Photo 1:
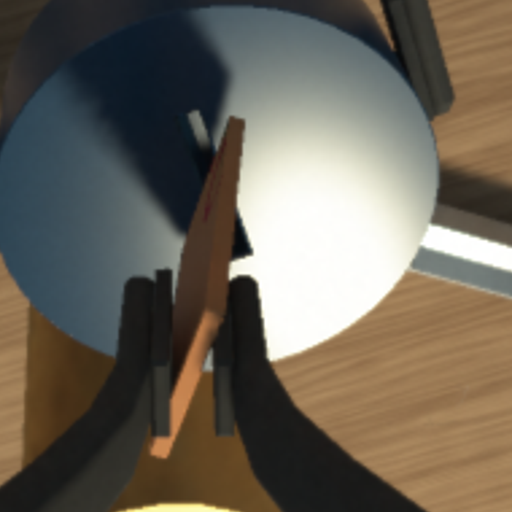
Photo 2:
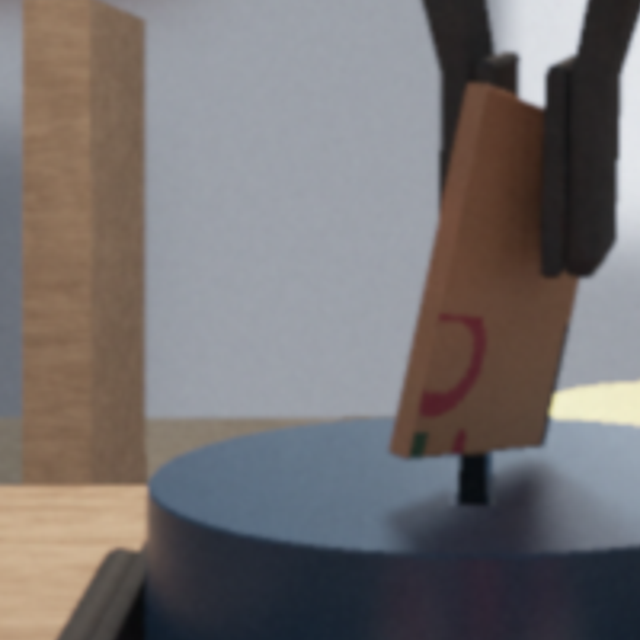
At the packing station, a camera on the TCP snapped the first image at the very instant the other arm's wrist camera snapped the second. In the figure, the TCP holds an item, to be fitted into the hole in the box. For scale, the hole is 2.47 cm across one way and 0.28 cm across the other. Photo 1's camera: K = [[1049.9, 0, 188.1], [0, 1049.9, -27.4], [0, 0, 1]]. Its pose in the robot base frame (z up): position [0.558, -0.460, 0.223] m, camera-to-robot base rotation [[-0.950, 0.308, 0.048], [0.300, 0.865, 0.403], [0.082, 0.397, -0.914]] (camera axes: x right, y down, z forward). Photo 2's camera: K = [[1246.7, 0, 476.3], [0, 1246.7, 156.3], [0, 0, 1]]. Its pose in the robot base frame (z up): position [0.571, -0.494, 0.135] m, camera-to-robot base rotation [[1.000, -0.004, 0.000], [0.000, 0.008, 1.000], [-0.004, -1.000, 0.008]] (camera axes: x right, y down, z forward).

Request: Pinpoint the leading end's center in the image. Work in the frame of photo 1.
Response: (212, 186)

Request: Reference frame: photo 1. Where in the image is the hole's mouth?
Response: (215, 188)

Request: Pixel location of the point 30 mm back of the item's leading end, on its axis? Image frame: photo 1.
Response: (186, 373)

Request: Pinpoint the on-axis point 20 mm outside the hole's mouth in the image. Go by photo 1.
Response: (234, 293)

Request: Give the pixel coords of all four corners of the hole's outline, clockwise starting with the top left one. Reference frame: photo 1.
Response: (177, 119), (198, 112), (250, 253), (231, 259)

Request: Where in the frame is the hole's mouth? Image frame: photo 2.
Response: (472, 472)

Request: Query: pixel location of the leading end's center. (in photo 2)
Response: (472, 450)

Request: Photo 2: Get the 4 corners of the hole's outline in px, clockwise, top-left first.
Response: (459, 447), (487, 447), (489, 504), (455, 504)

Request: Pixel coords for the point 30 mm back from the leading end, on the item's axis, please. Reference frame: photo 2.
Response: (540, 130)

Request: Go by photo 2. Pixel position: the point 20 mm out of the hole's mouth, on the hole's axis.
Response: (472, 257)

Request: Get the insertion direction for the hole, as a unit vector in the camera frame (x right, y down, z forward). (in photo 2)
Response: [0.00, 1.00, -0.04]

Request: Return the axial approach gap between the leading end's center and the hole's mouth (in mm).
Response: 2.5 mm

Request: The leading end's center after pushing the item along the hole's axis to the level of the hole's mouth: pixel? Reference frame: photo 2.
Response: (472, 478)

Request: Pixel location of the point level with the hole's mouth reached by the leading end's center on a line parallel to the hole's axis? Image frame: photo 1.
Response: (210, 174)

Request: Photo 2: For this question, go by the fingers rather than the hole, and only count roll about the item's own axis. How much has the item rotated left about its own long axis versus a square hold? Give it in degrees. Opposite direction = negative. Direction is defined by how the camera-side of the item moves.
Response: 15.2

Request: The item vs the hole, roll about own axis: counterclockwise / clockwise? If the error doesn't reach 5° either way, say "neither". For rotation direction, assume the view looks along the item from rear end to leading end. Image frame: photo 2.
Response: Clockwise

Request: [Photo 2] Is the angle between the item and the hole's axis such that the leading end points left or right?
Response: Left

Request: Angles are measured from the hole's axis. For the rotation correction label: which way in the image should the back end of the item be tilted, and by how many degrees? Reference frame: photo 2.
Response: Left, 12.1°

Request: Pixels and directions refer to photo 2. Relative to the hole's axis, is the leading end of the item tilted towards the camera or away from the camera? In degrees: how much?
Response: Towards, 0.2°

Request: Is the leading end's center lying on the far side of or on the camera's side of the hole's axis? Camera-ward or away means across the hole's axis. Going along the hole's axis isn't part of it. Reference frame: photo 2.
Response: Camera's side

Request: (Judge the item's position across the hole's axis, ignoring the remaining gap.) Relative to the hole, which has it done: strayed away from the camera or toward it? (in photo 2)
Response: toward
